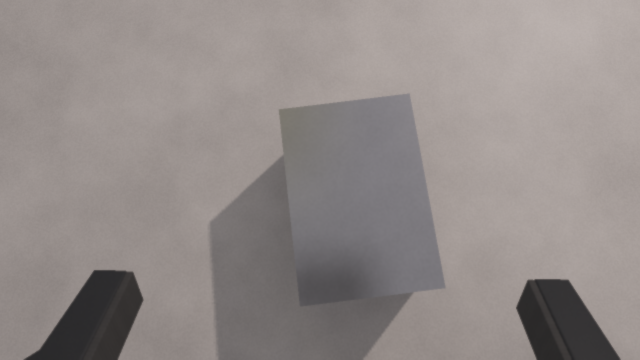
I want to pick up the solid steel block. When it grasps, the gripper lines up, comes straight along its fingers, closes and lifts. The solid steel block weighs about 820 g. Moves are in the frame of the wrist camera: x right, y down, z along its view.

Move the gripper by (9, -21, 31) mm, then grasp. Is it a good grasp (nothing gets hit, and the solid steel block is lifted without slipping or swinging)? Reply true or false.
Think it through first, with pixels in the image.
Open fingertips: (202, 203) and (507, 209)
Their height above the table: 20 mm
Way in: clear.
The fingers overlap it by 39 mm from their tips.
Width at the pads: 45 mm
Once gripped, the pads press on it head-on.
Weight: about 820 g
Center of mass: (353, 206)
The pads can hold that.
Answer: true
